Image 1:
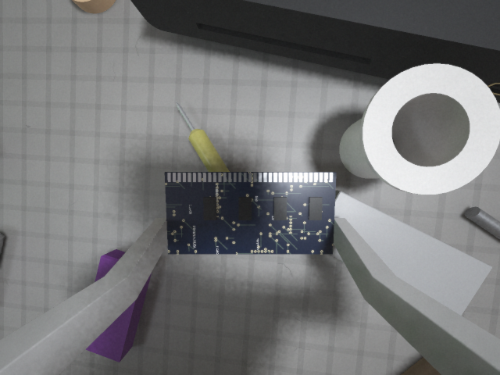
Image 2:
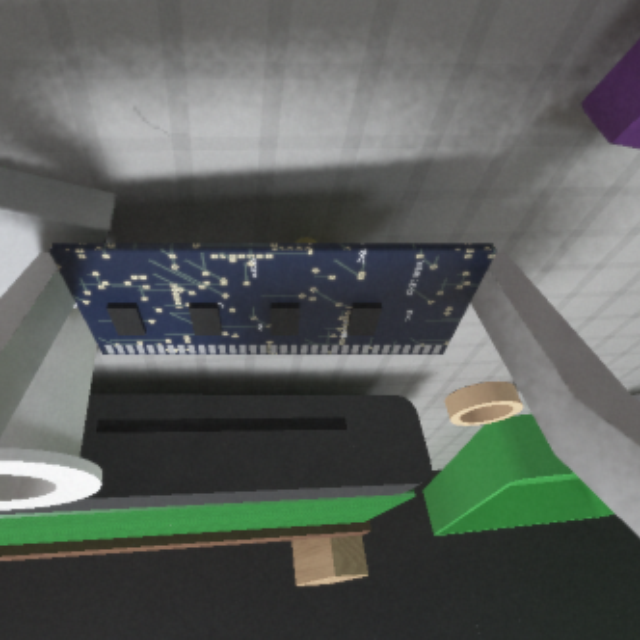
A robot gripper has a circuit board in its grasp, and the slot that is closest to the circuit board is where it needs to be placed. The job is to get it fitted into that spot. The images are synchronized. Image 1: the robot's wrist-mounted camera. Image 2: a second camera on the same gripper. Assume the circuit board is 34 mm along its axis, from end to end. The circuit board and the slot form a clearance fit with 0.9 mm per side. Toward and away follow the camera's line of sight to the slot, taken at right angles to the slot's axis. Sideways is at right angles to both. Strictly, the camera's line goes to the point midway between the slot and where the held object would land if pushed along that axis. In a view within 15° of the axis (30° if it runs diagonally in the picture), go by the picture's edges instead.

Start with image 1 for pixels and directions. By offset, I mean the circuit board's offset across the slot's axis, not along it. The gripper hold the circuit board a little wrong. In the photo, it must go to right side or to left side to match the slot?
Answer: Left side
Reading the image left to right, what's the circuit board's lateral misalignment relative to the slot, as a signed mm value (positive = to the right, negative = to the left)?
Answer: +0.9 mm
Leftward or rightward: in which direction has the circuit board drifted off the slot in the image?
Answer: Rightward
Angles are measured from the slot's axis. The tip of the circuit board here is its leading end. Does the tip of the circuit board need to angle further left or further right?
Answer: Further right
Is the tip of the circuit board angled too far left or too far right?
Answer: Too far left
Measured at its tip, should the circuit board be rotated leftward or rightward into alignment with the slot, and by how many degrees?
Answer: Rightward, 15°
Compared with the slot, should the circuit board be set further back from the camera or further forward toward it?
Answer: Further back
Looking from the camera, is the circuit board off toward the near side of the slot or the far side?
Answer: Near side
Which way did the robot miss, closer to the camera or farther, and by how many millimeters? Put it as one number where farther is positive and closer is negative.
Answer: -2.0 mm
